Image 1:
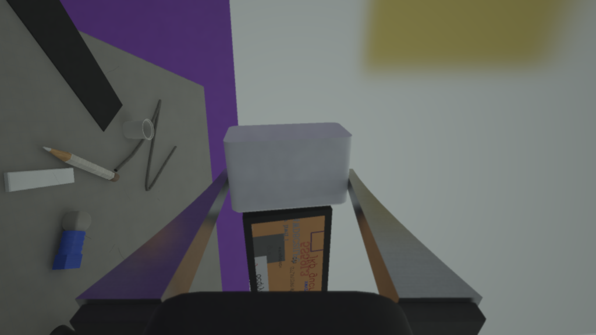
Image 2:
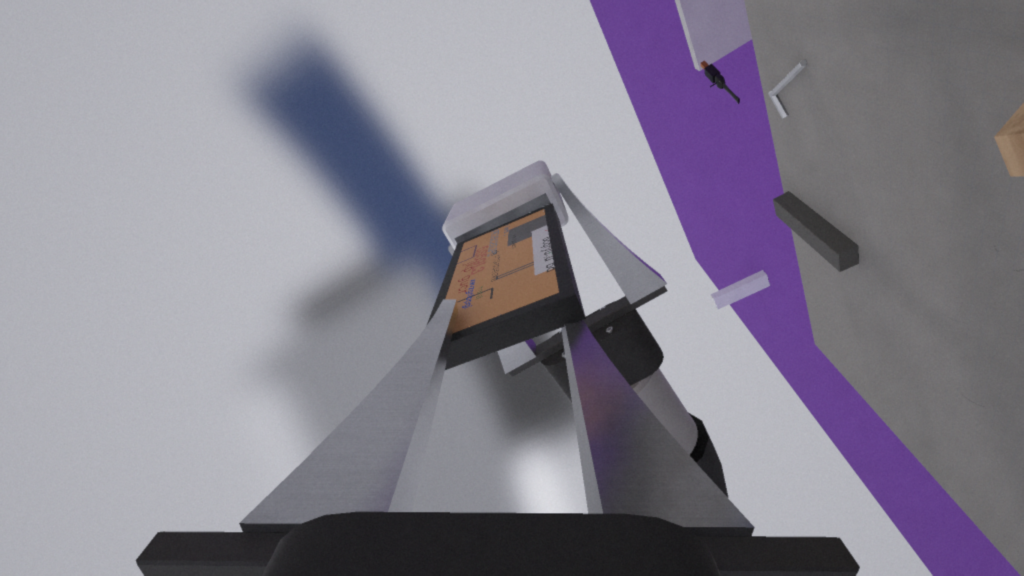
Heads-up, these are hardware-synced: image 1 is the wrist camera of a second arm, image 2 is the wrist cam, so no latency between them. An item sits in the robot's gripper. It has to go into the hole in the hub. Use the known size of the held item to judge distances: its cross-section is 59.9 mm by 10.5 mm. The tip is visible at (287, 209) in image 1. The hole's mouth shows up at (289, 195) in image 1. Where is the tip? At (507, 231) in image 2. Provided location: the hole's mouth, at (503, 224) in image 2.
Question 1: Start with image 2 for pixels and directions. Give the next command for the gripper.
Twist the item 3 degrees counterclockwise, as seen from its tail end. Move the item 2.8 mm left and 1.1 mm closer to the camera. Then slide it straight in.
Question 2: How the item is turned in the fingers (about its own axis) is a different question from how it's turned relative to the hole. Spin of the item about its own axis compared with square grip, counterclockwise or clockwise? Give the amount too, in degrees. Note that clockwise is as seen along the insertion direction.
Counterclockwise, 24 degrees
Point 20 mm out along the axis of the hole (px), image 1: (290, 220)
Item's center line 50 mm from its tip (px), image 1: (289, 264)
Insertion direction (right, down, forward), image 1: [0.00, -0.92, -0.40]
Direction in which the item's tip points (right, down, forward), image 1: [0.00, -0.92, -0.40]
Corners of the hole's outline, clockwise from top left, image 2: (454, 238), (545, 192), (554, 210), (463, 254)
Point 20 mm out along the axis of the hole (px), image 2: (502, 236)
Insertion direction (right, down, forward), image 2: [0.01, -0.44, 0.90]
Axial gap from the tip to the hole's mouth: 9.0 mm
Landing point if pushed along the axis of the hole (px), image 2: (507, 226)
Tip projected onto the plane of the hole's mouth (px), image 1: (287, 197)
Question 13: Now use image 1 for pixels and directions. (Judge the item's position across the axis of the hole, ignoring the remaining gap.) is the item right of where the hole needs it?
no
